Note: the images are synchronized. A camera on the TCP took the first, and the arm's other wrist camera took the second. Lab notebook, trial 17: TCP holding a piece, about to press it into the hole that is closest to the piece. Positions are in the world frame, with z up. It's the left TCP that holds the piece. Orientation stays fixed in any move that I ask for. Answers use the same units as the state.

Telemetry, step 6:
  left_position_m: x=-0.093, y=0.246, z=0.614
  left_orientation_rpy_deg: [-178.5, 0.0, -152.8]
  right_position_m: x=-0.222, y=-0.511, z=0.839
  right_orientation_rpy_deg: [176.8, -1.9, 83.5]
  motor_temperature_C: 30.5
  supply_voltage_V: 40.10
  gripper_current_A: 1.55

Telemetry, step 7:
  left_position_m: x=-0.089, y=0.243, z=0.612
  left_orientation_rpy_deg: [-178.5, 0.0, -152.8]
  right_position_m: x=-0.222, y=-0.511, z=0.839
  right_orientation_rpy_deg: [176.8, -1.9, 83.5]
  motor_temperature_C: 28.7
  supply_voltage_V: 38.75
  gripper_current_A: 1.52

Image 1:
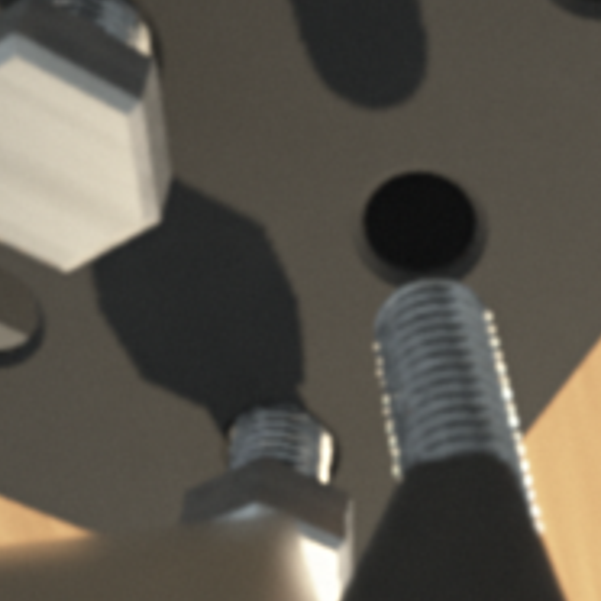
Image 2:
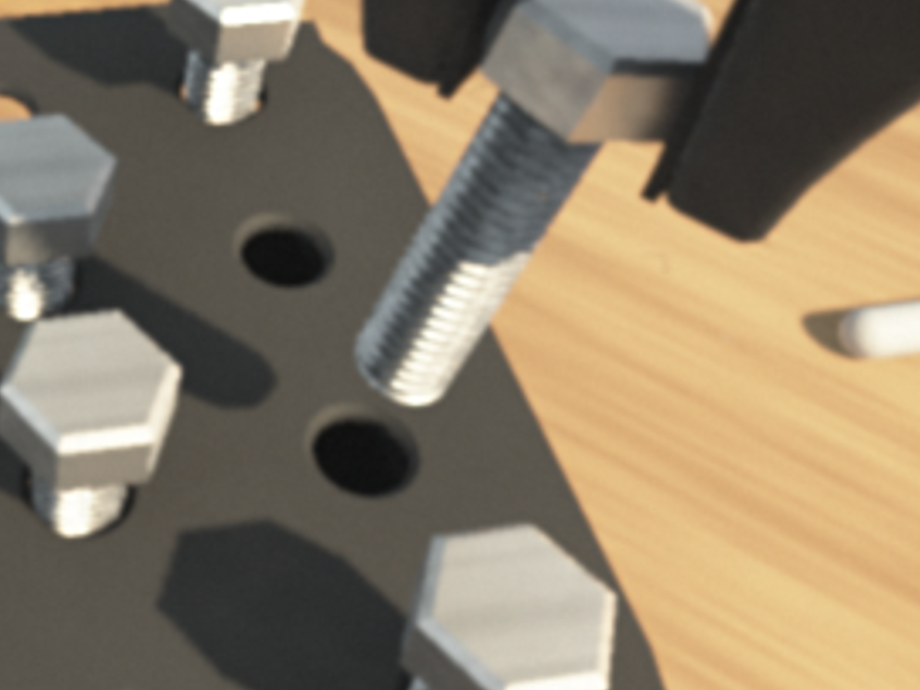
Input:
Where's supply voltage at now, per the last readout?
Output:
38.75 V
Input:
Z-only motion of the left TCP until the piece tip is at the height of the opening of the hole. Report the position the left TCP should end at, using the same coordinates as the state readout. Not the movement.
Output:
x=-0.089, y=0.243, z=0.600
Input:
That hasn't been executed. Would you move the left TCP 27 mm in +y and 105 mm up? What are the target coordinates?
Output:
x=-0.089, y=0.270, z=0.717
